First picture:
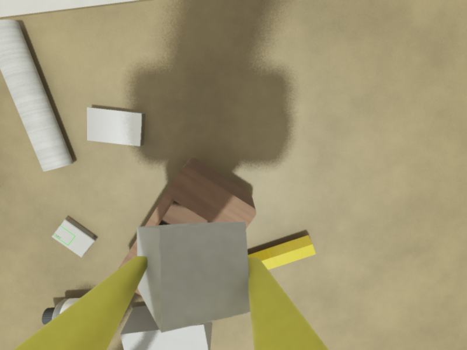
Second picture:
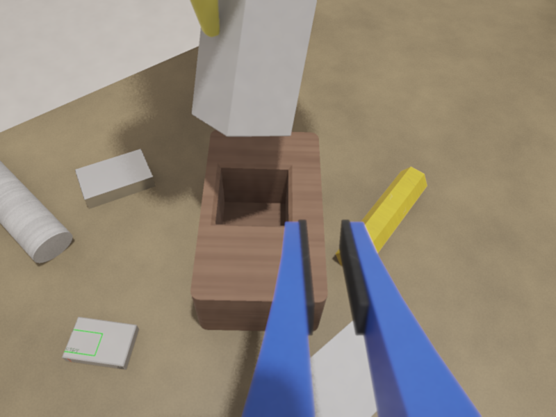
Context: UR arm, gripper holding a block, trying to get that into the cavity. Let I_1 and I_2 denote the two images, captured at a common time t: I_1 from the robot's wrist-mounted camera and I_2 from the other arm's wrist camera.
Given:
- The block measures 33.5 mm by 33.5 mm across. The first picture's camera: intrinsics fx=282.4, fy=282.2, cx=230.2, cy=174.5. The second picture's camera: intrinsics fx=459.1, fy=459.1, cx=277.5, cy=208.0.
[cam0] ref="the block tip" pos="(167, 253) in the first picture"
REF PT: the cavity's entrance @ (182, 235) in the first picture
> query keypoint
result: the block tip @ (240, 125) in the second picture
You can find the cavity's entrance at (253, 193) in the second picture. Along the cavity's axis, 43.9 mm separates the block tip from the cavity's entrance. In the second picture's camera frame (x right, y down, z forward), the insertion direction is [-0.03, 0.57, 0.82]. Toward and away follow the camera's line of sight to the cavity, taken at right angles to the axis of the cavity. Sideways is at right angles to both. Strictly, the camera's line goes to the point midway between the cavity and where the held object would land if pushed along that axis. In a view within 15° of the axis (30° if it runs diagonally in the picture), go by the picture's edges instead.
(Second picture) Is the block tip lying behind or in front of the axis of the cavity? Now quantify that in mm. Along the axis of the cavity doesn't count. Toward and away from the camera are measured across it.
6.6 mm behind
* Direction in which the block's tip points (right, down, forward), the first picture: [-0.41, 0.16, 0.90]
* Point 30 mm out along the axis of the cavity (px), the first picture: (174, 255)
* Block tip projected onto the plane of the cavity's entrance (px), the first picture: (180, 224)
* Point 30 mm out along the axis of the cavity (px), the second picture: (252, 155)
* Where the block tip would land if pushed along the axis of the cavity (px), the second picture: (243, 183)
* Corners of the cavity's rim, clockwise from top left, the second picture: (220, 165), (288, 167), (288, 224), (214, 222)
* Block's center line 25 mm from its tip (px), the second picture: (248, 70)
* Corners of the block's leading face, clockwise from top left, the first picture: (136, 226), (193, 222), (196, 279), (137, 288)
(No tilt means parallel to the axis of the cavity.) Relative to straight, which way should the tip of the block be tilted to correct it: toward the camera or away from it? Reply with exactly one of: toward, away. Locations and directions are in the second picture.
away
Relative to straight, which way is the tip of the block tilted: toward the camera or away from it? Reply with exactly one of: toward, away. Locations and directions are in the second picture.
toward
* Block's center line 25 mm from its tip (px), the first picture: (177, 258)
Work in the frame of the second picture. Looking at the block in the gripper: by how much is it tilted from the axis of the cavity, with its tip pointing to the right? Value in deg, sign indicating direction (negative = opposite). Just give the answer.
-10
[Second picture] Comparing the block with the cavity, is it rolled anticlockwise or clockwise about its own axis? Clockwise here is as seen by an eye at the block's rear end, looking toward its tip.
Anticlockwise
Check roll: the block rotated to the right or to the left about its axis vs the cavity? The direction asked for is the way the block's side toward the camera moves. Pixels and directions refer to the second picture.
Right
